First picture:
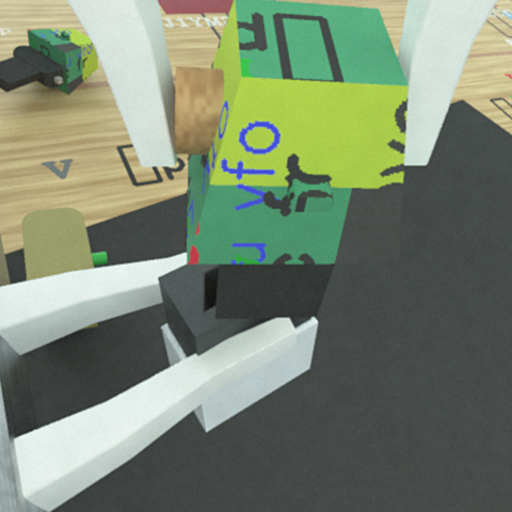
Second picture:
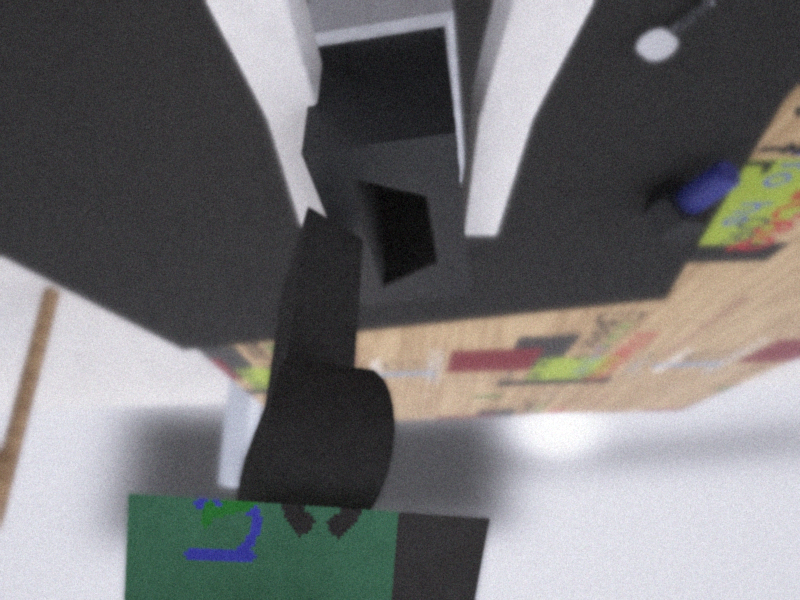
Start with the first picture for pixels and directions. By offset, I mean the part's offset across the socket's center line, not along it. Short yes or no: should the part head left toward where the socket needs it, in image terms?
Yes
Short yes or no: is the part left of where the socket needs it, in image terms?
No
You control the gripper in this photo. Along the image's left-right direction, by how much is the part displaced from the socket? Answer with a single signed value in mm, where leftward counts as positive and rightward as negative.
-6.3 mm
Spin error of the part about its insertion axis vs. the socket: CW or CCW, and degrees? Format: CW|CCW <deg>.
CW 28
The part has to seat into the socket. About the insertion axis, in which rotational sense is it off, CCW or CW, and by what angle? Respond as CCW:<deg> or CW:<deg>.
CW:28
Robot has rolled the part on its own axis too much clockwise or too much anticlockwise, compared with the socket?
clockwise
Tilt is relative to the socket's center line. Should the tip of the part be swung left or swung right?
It should be swung right.
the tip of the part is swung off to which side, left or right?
left
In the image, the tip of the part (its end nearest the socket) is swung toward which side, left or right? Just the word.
left
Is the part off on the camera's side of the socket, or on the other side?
the camera's side
